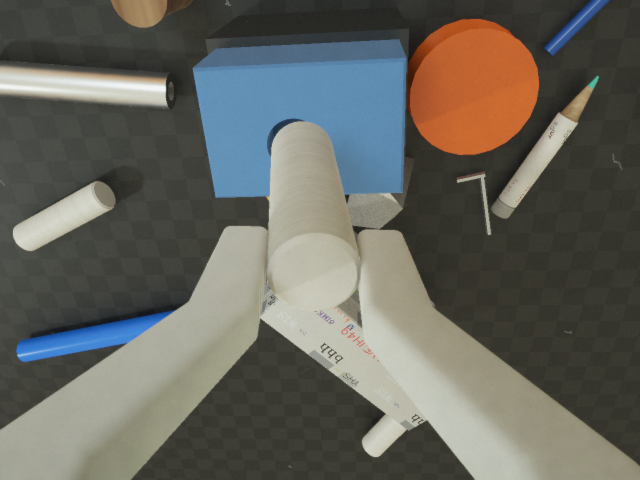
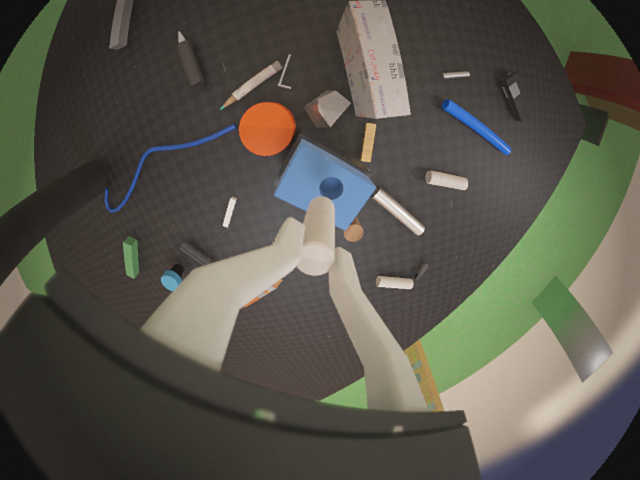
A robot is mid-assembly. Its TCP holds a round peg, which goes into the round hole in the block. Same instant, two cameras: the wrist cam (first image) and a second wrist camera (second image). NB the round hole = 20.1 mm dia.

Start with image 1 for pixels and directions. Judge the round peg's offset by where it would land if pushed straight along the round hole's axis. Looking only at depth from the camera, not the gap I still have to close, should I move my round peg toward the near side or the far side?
Toward the far side.
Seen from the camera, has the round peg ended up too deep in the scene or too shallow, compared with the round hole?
Too shallow
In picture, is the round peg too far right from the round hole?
Yes
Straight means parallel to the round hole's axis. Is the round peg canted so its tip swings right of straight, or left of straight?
Left
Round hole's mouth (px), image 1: (294, 145)
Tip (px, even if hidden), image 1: (302, 149)
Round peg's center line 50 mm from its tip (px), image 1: (310, 233)
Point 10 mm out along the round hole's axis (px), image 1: (291, 156)
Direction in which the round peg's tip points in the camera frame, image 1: [-0.07, -0.52, 0.85]
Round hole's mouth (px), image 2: (331, 188)
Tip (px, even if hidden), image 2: (321, 208)
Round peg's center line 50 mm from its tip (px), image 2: (316, 242)
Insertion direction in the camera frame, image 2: [-0.05, -0.54, 0.84]
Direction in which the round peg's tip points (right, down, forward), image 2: [0.06, -0.47, 0.88]
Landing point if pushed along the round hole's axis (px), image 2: (319, 194)
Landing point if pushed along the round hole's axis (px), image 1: (309, 120)
